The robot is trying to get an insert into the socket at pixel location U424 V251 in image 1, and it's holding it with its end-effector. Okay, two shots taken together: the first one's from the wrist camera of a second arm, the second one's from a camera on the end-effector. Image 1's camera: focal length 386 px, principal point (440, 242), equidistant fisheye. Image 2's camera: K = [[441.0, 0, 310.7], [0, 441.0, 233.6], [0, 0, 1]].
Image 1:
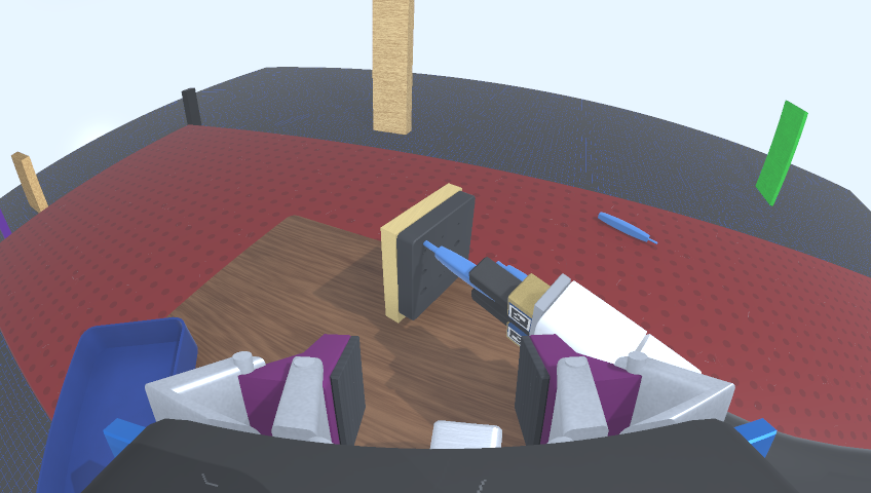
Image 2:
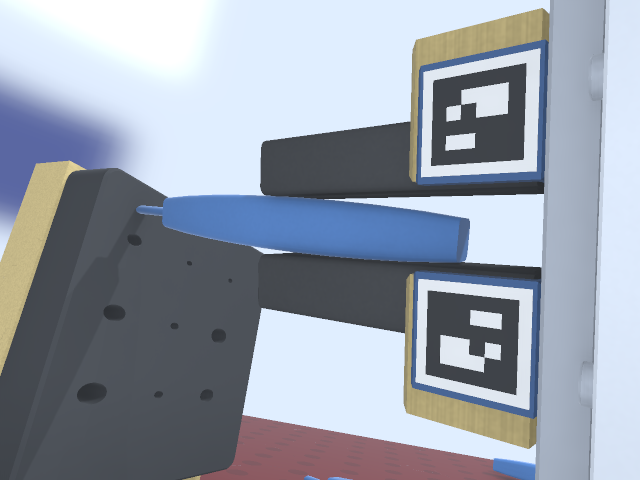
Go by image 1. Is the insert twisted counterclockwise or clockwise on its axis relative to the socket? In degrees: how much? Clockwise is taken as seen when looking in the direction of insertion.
Counterclockwise, 20°

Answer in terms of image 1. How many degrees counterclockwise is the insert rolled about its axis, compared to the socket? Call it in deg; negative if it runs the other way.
20

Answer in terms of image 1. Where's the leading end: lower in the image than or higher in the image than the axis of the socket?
Higher

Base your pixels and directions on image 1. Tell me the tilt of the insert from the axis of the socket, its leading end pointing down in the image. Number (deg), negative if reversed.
-9

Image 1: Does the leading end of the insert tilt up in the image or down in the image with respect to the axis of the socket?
Up

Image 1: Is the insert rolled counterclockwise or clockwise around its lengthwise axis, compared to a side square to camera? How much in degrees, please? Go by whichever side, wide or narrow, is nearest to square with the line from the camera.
Hard to tell from this view: probably between 40° clockwise and 36° counterclockwise. A closer look or another angle would help.

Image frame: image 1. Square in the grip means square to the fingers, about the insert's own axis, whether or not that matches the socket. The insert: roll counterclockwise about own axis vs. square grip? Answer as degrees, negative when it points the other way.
0

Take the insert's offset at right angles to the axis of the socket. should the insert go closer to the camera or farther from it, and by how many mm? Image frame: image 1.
farther from the camera, 6 mm

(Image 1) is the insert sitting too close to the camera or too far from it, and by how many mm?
too close to the camera, 6 mm
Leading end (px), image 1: (424, 242)
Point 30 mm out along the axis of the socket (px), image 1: (460, 268)
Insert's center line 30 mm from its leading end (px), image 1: (458, 265)
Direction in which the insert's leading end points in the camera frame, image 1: [-0.76, -0.50, 0.43]
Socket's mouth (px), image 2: (134, 240)
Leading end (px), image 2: (142, 209)
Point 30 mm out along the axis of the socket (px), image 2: (230, 242)
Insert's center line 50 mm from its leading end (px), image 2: (298, 224)
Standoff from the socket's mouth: 0 mm
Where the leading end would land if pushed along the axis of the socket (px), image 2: (141, 209)
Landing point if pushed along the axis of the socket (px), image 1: (424, 242)

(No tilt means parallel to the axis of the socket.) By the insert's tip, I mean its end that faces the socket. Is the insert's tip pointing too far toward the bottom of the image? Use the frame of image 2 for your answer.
No

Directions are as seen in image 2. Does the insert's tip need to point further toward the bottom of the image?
Yes

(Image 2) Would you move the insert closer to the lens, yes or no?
Yes

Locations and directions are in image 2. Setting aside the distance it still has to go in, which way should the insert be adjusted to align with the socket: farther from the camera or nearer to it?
Nearer
